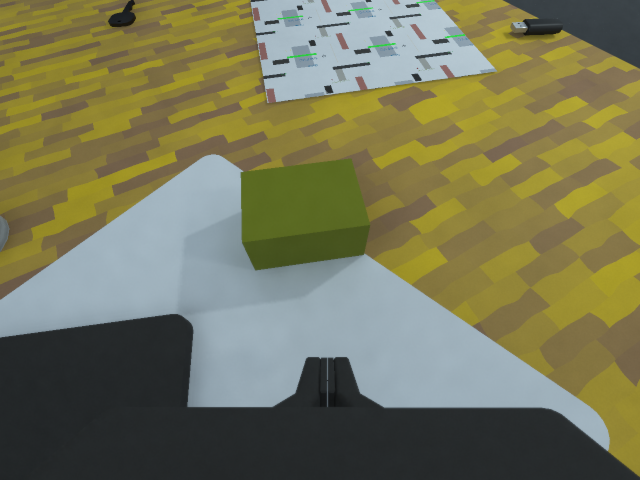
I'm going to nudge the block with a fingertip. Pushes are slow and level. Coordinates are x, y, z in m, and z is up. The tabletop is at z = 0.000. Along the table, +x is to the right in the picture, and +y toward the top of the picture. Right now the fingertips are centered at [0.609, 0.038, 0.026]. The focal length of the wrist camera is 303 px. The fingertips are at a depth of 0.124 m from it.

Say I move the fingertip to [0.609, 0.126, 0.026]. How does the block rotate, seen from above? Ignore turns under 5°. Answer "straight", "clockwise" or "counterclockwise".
counterclockwise

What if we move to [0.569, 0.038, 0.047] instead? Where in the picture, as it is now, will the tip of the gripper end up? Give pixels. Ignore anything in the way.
[213, 360]

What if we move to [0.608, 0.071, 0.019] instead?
[324, 298]
